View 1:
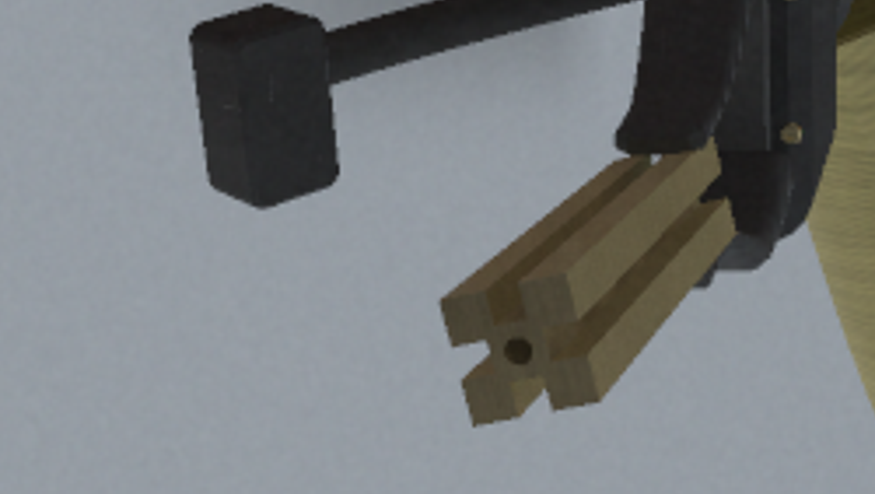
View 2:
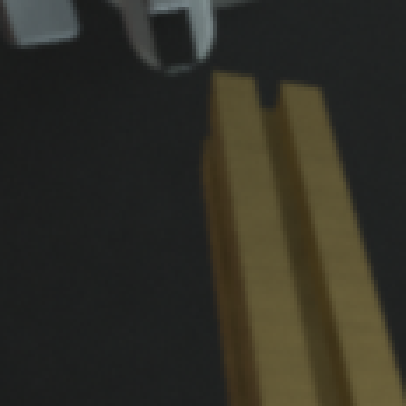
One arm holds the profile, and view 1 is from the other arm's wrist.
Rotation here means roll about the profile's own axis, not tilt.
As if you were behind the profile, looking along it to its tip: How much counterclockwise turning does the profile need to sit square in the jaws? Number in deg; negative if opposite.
13
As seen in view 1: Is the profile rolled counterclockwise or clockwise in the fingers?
counterclockwise
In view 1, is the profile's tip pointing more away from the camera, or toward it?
toward
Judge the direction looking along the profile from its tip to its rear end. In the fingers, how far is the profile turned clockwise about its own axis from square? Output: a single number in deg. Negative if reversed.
-13
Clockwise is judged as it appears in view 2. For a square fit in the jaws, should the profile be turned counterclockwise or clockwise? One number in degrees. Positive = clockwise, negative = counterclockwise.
-13
